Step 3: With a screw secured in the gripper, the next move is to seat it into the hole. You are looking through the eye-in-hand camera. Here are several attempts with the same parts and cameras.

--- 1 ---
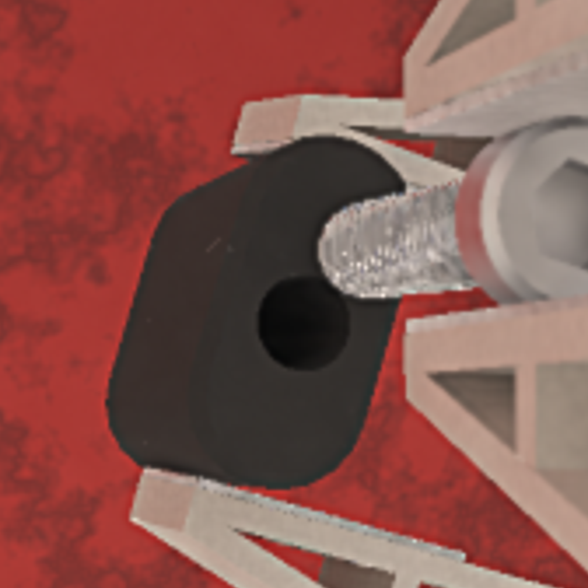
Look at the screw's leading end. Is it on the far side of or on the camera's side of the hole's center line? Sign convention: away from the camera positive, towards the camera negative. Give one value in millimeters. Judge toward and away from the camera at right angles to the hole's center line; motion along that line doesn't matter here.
6
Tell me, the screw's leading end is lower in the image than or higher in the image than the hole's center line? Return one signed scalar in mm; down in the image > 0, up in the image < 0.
-5
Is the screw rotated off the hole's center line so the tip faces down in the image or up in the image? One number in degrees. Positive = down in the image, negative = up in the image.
-2
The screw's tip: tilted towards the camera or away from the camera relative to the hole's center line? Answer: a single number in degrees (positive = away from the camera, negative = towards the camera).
2
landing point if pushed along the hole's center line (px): (356, 252)

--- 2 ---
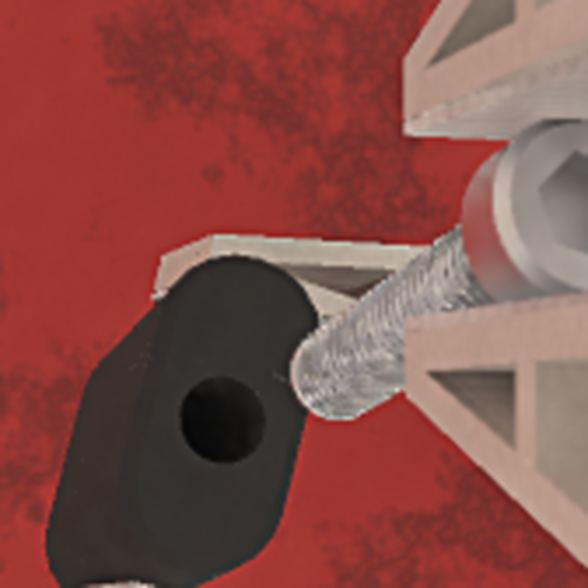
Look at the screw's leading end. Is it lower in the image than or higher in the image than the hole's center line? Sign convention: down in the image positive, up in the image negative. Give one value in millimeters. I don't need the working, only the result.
0
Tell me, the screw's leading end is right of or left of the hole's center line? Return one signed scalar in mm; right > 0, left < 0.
4
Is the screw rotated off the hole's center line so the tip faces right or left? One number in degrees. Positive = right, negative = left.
0
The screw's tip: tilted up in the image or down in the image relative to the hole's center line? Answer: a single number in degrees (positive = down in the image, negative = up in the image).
0
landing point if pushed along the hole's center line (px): (263, 423)

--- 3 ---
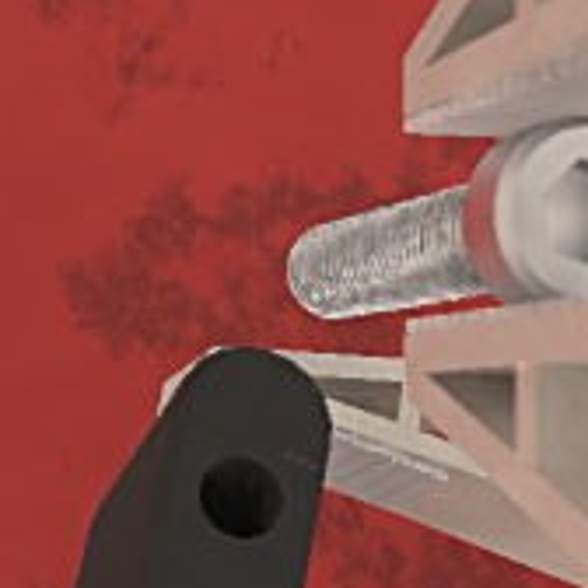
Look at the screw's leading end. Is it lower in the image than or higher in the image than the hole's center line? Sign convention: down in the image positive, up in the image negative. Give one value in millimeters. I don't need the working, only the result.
-9
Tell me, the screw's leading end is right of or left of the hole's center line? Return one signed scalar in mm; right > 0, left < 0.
-1
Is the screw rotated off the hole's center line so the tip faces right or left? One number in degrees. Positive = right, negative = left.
-1
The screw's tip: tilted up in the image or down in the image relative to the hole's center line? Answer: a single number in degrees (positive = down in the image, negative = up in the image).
-21
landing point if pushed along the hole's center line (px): (230, 406)

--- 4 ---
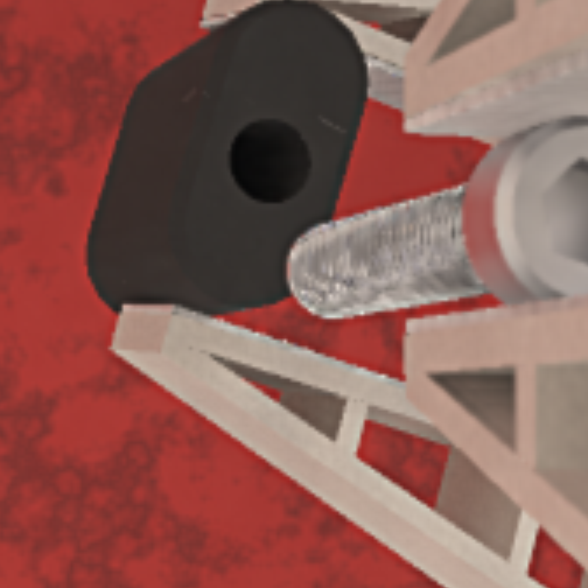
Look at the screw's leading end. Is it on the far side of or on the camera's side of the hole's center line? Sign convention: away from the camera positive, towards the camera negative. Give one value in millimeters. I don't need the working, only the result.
-7
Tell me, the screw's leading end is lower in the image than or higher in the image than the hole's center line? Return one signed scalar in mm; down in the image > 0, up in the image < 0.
11
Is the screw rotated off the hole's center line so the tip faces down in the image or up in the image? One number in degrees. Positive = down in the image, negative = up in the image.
0
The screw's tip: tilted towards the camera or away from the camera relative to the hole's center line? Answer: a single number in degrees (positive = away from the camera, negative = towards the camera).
0
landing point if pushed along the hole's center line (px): (238, 291)

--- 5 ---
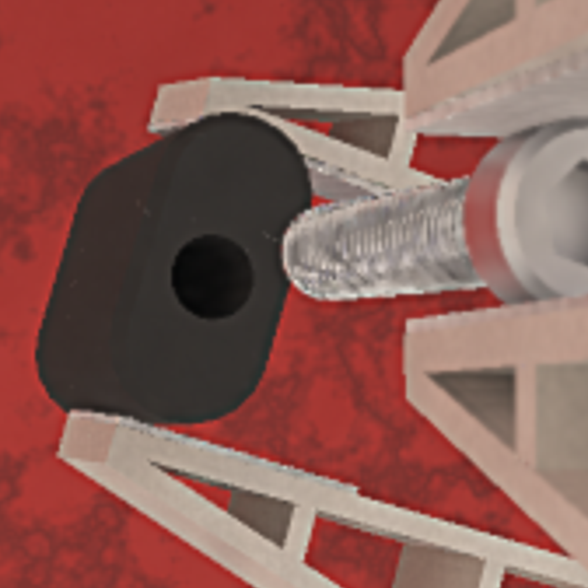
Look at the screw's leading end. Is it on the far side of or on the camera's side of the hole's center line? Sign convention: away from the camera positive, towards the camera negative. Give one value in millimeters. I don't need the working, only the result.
2
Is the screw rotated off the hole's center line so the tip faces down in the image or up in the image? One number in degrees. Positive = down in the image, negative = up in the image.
-2
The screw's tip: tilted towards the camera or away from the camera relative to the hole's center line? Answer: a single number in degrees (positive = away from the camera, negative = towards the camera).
0
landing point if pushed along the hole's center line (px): (230, 276)
